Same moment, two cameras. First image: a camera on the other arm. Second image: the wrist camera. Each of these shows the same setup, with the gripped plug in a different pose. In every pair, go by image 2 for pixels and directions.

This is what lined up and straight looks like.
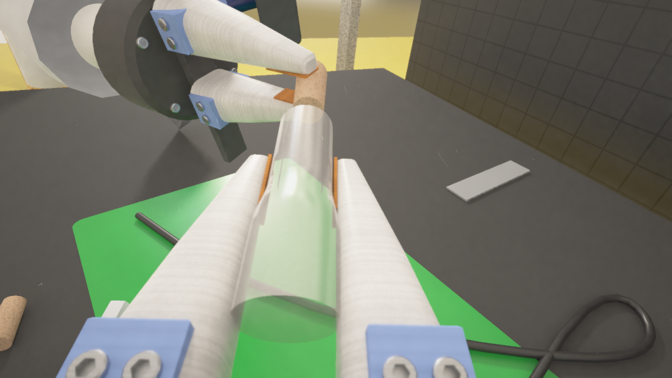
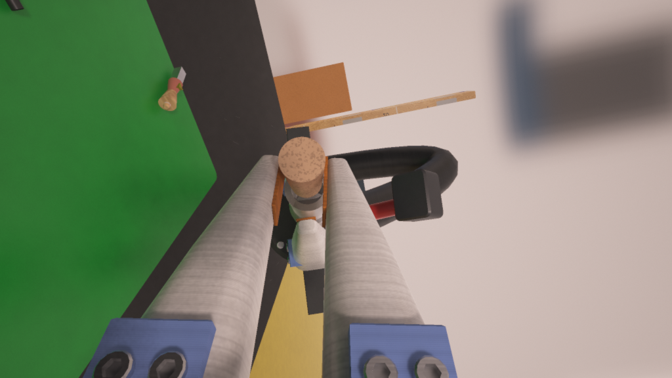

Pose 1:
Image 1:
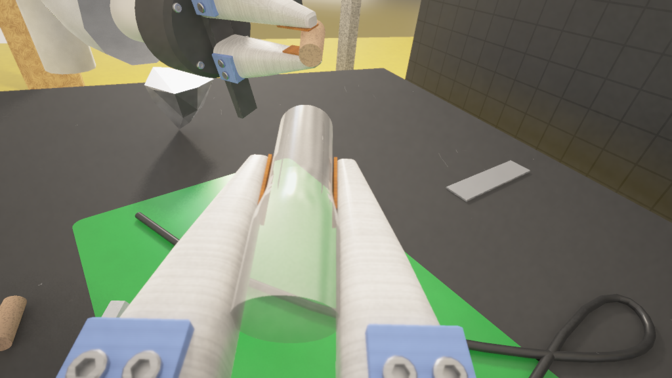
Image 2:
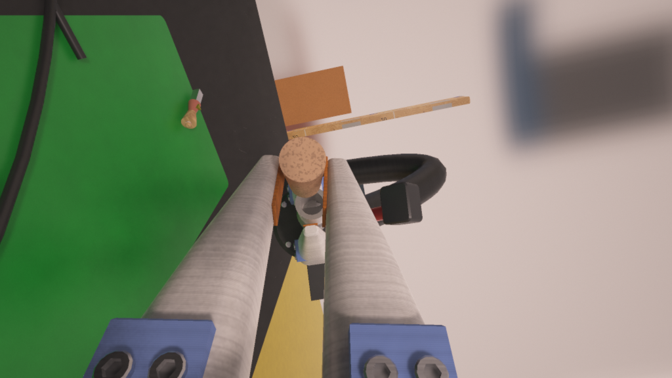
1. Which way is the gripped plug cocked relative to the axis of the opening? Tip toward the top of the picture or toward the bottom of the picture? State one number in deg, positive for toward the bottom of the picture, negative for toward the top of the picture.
0.0
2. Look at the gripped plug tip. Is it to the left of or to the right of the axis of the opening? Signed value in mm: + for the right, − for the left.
-0.9
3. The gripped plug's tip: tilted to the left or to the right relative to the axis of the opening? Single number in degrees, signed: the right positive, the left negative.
-1.1
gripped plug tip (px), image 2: [305, 182]
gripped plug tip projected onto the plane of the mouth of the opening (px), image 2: [310, 206]
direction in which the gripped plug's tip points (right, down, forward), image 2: [-0.07, 0.19, 0.98]
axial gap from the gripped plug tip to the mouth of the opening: 64.3 mm
